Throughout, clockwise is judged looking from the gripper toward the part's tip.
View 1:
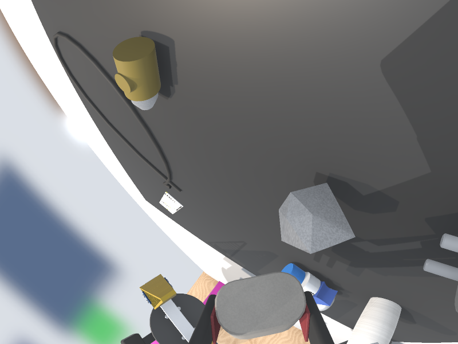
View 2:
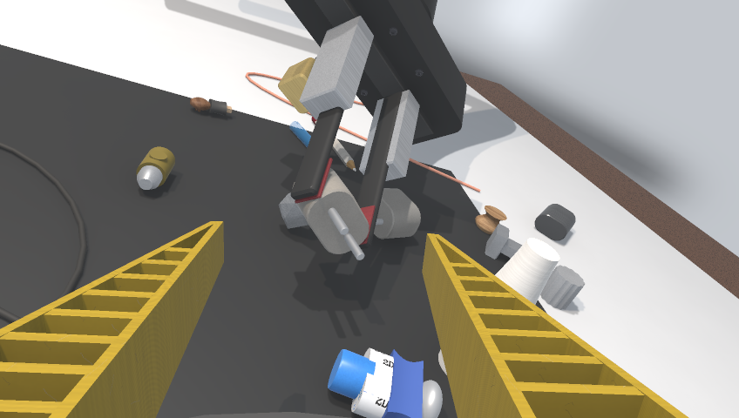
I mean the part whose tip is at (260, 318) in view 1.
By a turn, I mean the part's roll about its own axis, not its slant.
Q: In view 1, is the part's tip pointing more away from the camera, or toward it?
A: away
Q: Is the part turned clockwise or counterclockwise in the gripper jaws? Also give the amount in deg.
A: 11 deg counterclockwise
